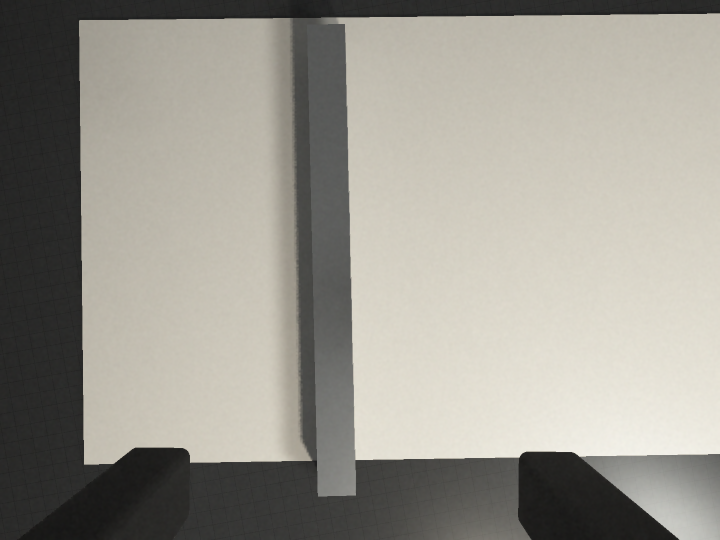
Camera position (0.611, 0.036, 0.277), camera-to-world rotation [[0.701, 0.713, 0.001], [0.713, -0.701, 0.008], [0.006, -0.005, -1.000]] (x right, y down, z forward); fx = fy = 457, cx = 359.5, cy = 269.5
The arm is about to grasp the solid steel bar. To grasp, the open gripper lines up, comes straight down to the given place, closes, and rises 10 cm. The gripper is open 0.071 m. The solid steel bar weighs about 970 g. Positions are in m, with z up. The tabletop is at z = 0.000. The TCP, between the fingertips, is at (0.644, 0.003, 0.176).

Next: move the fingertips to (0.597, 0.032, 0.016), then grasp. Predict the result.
It's held firmly, and lifts cleanly.

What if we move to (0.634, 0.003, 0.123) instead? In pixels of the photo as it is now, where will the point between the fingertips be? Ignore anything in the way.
(336, 390)

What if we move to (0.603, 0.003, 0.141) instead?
(259, 332)

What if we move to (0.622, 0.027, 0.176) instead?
(362, 337)

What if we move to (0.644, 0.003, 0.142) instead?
(355, 429)

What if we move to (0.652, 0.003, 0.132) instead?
(374, 438)

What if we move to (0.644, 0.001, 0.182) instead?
(346, 502)
